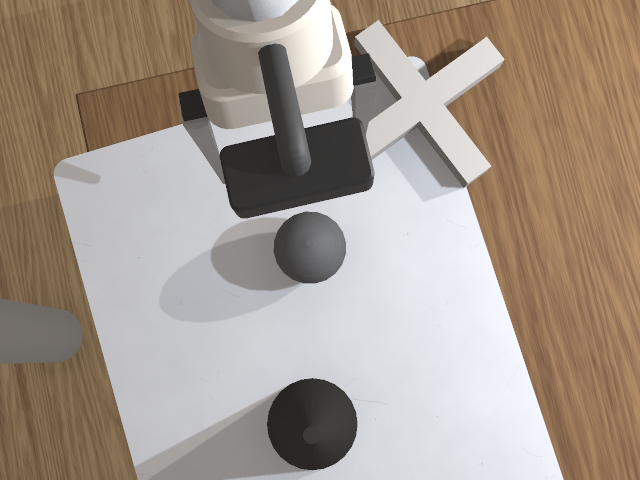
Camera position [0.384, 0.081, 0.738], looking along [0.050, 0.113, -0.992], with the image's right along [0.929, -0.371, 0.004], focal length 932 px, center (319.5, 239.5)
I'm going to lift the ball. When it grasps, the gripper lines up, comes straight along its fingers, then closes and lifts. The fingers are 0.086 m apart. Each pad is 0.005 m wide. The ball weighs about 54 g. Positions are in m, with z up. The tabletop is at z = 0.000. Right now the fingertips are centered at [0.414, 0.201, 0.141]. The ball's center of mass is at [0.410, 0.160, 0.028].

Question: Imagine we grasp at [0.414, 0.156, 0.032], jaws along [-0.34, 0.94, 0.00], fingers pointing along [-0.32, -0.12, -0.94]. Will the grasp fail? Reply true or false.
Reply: false
